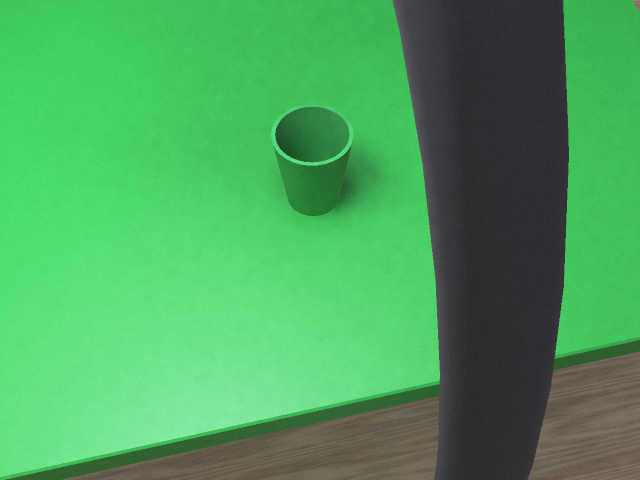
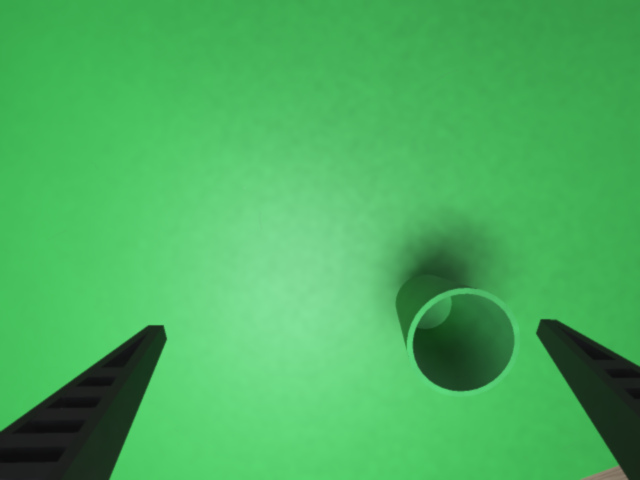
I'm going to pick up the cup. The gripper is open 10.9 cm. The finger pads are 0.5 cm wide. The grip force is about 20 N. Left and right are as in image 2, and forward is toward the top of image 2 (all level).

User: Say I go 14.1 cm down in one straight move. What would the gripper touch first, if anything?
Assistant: Nothing
